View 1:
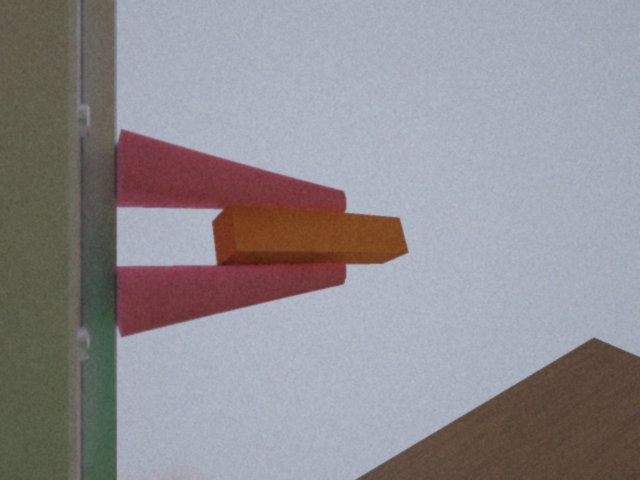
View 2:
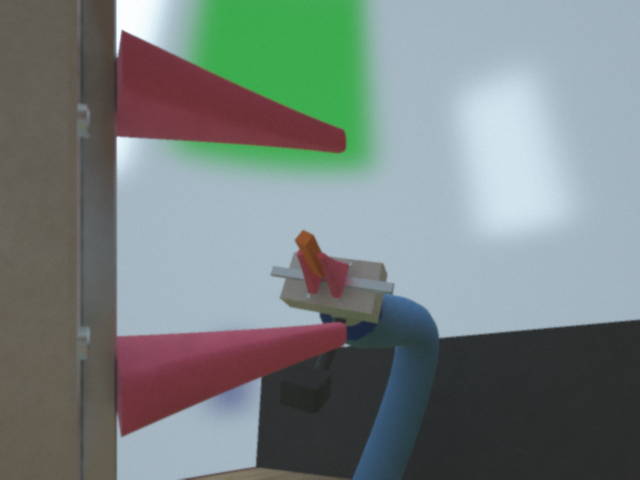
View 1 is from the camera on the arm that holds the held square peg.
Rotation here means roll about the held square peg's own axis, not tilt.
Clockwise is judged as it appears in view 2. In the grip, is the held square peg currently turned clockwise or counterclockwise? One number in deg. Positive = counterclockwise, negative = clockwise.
-20
